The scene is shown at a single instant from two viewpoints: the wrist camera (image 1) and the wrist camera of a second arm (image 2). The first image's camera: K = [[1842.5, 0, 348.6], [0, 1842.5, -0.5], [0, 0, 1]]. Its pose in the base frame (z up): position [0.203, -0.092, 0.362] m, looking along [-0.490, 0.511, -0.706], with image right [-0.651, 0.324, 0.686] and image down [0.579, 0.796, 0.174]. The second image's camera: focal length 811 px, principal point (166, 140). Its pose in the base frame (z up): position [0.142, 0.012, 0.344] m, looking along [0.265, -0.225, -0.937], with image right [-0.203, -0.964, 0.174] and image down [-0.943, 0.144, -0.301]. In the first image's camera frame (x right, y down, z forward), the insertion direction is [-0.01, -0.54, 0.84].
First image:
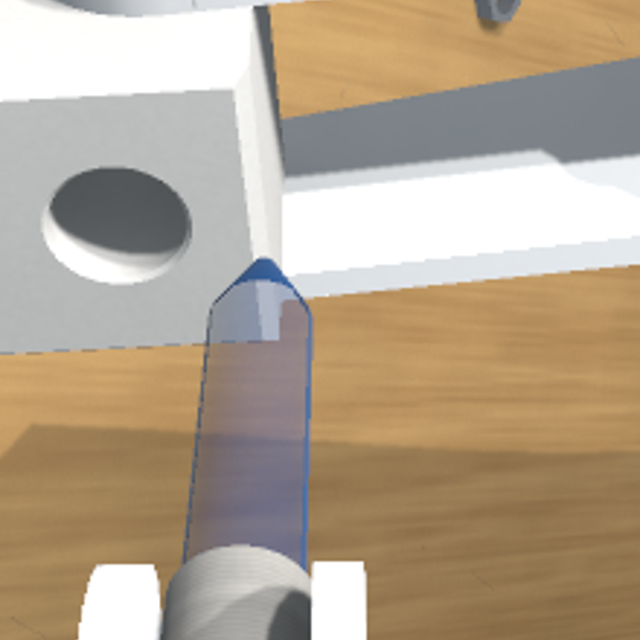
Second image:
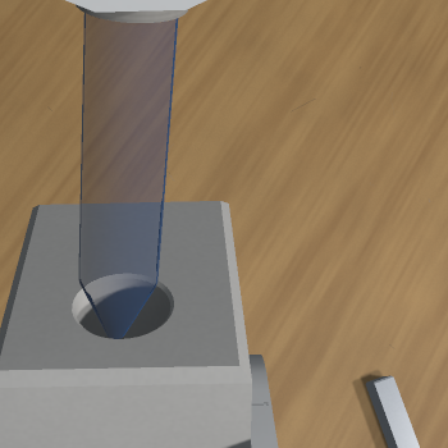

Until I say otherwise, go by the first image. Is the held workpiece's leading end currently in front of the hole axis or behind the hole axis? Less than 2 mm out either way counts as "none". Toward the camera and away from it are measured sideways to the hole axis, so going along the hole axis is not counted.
In front
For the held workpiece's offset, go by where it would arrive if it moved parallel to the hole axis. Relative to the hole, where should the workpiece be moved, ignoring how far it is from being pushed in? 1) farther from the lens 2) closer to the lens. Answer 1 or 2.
1
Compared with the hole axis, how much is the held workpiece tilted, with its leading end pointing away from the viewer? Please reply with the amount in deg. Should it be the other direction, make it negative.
5
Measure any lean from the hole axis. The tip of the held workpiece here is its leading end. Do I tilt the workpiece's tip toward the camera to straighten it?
Yes.
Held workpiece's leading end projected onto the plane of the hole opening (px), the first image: (266, 217)
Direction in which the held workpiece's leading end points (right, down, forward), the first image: [0.00, -0.46, 0.89]
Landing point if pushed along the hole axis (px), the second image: (118, 377)
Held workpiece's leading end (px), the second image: (115, 332)
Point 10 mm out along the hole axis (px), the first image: (105, 305)
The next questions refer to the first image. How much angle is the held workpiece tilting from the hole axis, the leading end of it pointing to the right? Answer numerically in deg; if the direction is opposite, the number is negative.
1
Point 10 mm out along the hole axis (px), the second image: (119, 238)
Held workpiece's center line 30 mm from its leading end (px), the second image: (128, 76)
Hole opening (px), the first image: (117, 226)
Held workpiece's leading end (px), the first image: (264, 267)
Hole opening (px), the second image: (123, 304)
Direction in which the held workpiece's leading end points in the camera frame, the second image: [-0.07, 0.89, 0.46]
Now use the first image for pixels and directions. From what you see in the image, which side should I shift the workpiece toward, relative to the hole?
The left
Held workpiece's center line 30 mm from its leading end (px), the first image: (246, 527)
